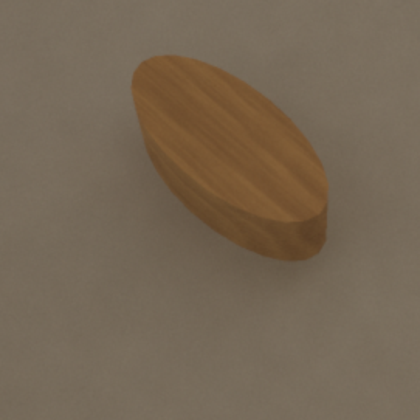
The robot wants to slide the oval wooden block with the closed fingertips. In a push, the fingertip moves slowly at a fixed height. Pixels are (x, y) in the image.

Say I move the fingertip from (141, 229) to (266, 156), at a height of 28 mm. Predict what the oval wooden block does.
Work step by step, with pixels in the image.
In the image, it goes mostly right.
The center of mass is at (229, 156). Projected to the push's height, it's at (227, 143).
The push's line passes below the center of mass.
Pushing right, below the center of mass, turns it counterclockwise.
Answer: It slides, and turns counterclockwise by about 20° (seen from above).
